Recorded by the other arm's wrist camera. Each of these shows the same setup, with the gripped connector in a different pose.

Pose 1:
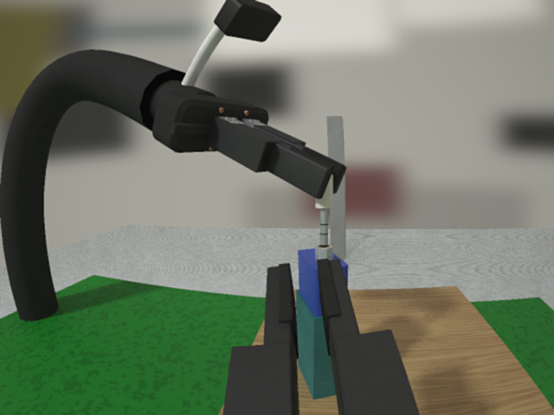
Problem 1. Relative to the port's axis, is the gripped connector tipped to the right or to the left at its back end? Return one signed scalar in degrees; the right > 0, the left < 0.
1
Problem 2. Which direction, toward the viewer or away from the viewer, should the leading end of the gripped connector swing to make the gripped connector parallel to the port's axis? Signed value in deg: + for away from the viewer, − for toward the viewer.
1

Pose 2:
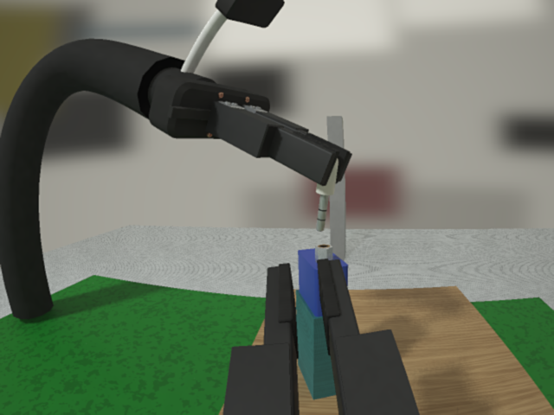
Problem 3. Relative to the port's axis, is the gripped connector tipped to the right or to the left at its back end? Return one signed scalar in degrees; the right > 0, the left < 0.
9
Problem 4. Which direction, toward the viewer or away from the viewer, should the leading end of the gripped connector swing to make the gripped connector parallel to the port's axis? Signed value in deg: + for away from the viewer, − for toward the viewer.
-9

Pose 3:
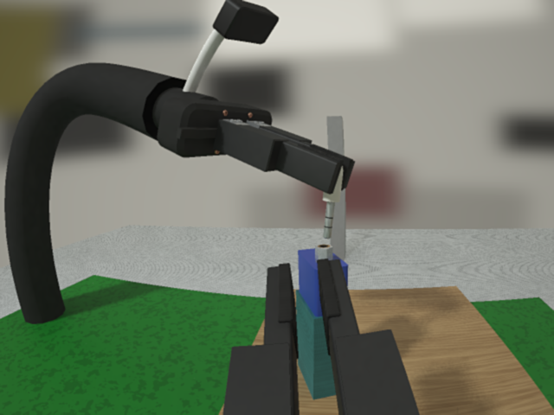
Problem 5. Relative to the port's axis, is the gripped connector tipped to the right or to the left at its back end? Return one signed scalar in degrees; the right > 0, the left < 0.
7
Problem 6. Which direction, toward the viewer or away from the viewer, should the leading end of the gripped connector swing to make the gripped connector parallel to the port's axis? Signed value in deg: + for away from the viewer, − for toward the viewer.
-1

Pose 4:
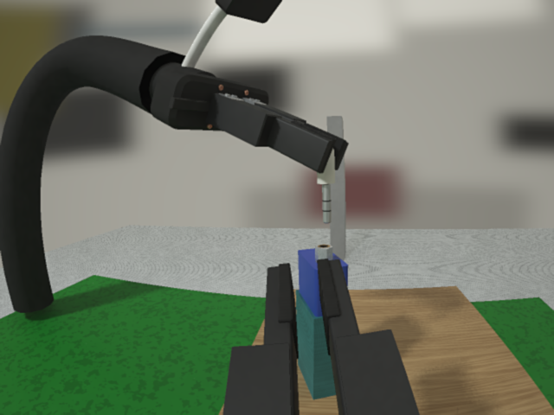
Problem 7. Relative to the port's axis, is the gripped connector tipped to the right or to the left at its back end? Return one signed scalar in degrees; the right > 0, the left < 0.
0
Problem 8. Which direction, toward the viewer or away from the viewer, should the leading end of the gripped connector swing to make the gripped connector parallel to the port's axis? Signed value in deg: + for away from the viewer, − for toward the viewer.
0
